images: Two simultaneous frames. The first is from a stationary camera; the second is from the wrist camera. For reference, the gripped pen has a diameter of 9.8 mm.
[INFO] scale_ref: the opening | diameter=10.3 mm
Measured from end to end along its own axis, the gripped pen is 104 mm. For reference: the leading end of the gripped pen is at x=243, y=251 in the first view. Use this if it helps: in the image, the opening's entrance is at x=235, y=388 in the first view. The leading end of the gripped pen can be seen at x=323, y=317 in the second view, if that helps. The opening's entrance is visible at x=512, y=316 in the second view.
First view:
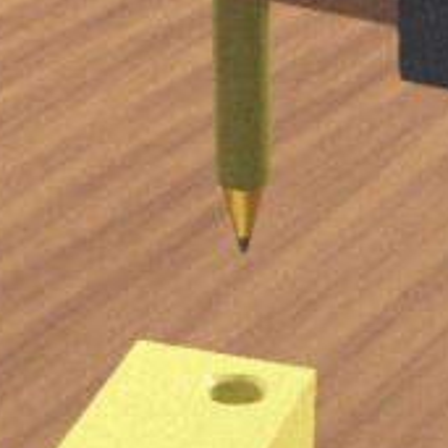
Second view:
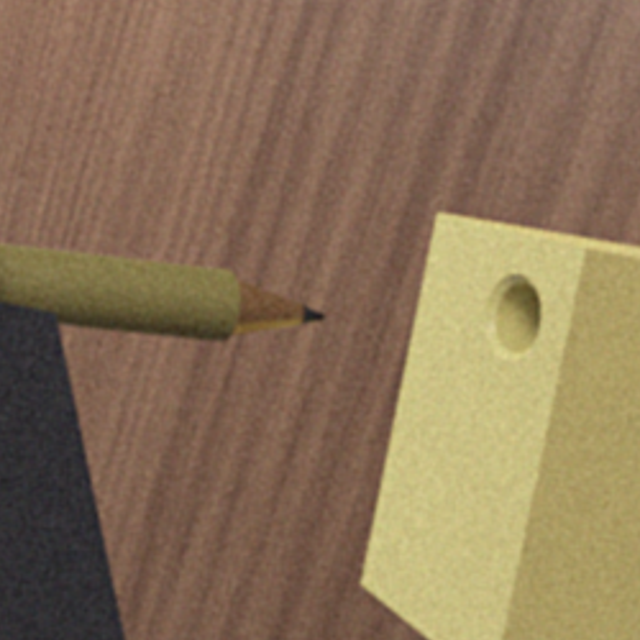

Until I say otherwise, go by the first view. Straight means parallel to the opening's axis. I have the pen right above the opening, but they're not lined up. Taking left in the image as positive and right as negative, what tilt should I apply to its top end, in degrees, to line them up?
-1.6°
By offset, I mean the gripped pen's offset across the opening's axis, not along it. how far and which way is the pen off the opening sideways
1 mm right
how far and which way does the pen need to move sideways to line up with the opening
1 mm left
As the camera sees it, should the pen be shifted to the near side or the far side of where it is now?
the far side
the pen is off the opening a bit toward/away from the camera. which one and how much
toward, 4 mm
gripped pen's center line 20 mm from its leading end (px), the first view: x=242, y=148
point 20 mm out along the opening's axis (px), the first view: x=237, y=290
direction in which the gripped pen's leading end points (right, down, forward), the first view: [-0.03, 0.82, 0.58]
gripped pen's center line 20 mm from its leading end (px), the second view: x=185, y=301
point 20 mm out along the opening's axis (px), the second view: x=385, y=296
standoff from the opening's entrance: 30 mm
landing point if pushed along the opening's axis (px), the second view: x=516, y=346
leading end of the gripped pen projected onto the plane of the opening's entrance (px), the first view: x=240, y=400
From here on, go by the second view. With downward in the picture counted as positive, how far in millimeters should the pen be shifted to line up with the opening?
-4 mm
